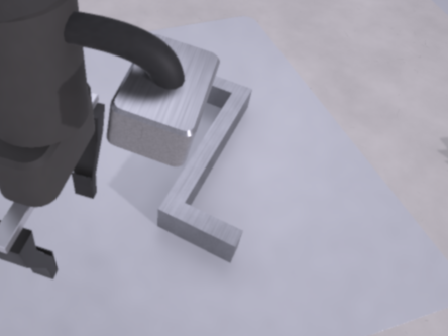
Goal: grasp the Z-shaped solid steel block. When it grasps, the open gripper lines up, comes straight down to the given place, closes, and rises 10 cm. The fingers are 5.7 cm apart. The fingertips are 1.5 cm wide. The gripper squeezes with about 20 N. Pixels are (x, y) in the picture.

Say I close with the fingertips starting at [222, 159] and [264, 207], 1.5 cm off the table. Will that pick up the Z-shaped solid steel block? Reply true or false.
false
